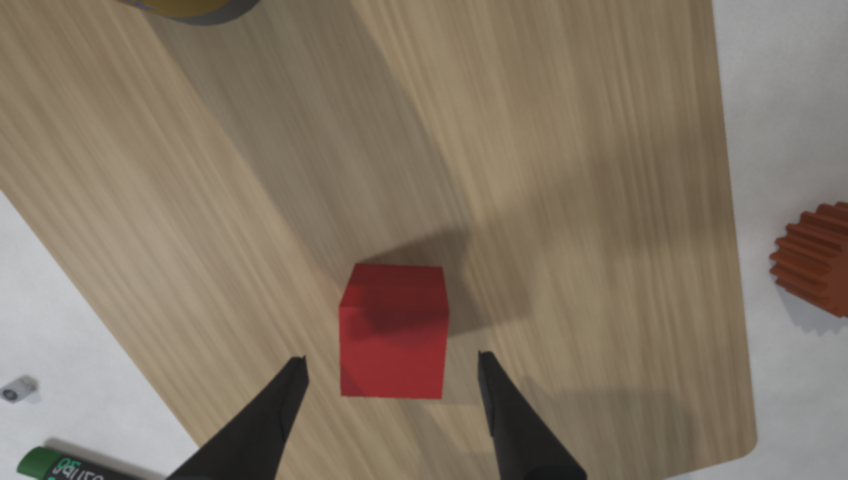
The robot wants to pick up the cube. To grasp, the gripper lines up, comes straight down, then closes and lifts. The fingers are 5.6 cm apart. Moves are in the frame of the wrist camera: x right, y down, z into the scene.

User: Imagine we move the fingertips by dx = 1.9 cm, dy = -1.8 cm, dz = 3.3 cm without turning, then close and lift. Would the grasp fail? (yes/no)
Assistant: yes

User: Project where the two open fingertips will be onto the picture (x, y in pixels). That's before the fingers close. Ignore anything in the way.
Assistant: [378, 297] and [513, 294]

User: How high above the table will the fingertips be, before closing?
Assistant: 1.7 cm
